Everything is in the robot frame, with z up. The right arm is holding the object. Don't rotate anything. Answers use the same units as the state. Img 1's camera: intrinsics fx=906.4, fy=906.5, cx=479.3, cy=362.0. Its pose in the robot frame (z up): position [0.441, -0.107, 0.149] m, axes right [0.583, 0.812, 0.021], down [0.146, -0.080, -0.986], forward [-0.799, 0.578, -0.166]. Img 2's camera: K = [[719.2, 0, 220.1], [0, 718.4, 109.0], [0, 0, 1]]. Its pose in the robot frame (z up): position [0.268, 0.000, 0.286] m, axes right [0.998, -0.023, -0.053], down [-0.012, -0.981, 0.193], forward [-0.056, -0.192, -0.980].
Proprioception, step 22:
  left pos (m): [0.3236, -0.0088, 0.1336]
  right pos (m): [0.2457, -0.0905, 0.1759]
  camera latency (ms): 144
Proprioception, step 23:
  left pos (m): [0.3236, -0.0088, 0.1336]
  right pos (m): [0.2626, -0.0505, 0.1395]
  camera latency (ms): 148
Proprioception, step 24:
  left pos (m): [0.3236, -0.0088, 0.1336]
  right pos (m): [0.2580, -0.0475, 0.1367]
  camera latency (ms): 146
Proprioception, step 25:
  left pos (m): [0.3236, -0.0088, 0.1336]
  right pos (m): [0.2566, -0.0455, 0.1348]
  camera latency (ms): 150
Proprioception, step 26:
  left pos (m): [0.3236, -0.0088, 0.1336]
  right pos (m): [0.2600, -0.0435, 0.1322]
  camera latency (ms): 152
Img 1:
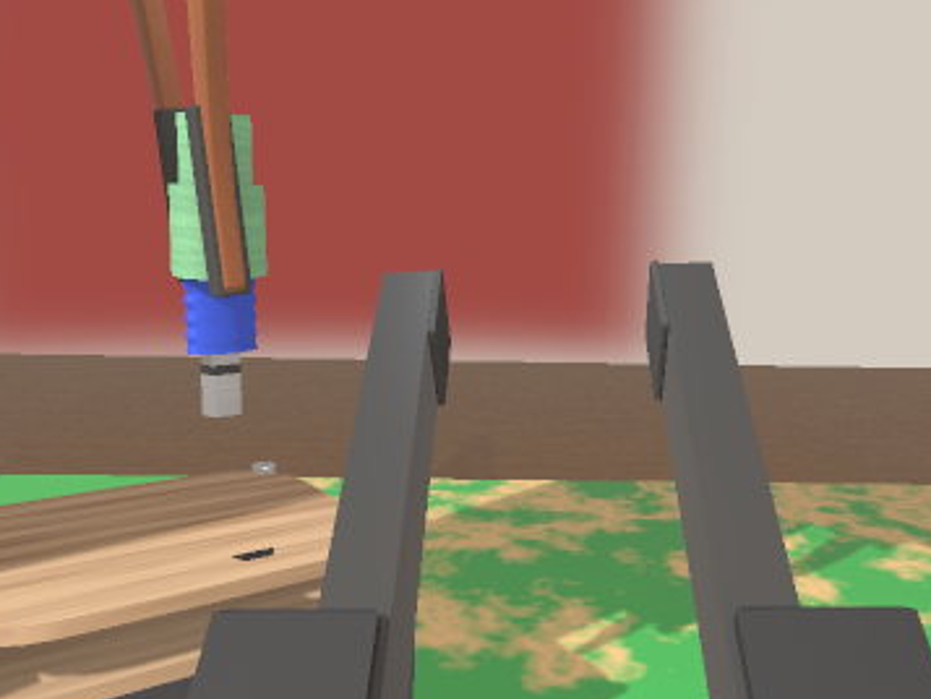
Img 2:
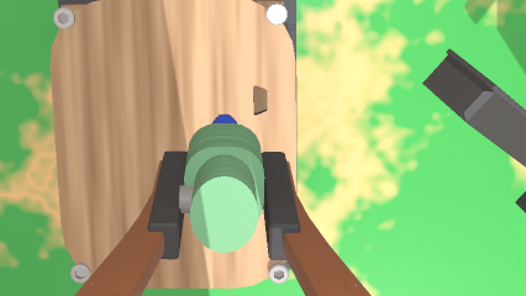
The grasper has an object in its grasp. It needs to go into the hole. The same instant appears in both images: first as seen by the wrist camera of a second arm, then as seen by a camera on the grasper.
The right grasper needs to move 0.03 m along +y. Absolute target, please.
[0.2600, -0.0135, 0.1322]
